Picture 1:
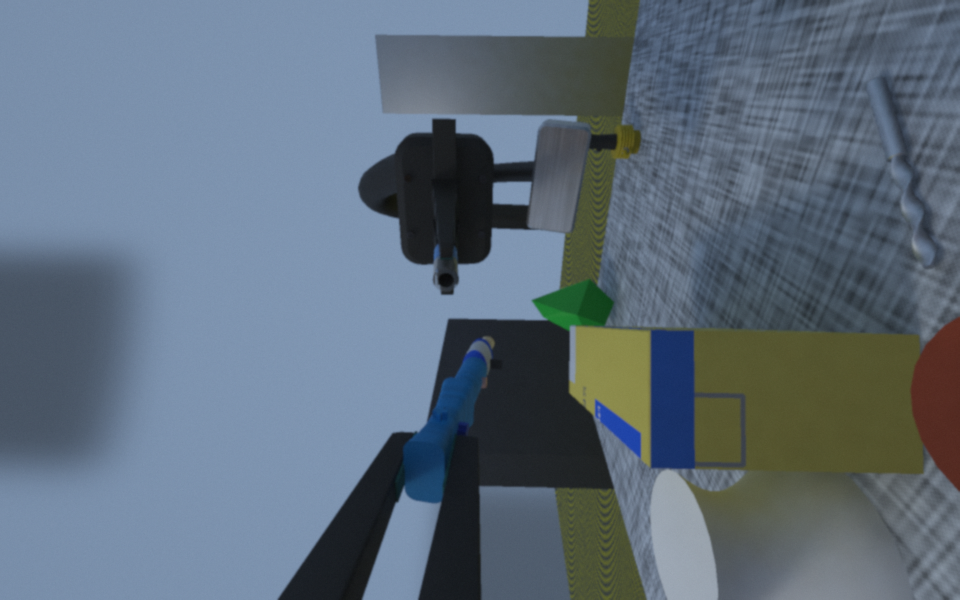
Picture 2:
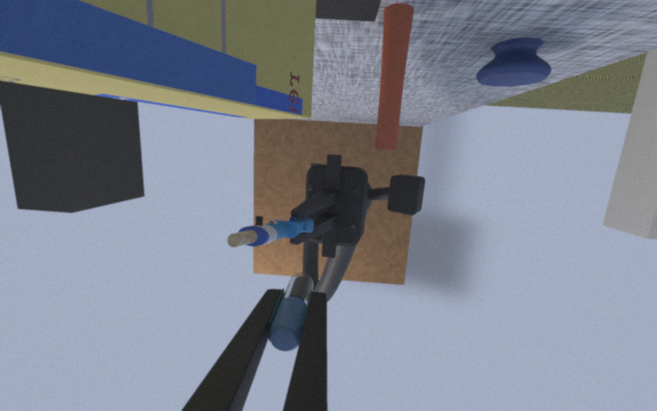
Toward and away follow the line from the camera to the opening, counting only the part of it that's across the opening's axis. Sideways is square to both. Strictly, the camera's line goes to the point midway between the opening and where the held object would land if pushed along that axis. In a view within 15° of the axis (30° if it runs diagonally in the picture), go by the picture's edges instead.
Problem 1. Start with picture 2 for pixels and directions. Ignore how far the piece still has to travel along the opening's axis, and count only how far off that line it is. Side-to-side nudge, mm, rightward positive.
31.7 mm
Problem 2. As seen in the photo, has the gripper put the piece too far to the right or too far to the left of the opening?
It has put it too far to the left.
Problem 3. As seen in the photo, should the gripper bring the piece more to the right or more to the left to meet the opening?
It should bring it more to the right.
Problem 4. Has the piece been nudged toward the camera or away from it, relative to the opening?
Toward it
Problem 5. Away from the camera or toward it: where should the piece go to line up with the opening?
Away from it
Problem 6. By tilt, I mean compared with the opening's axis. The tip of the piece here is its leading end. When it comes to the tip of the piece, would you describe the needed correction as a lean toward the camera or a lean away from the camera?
Away
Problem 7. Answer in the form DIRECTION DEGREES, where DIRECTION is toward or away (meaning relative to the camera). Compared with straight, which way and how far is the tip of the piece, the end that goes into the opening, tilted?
toward 9
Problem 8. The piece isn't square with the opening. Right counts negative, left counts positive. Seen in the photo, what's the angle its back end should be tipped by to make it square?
17°
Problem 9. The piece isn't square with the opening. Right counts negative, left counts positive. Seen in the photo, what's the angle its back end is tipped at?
-17°
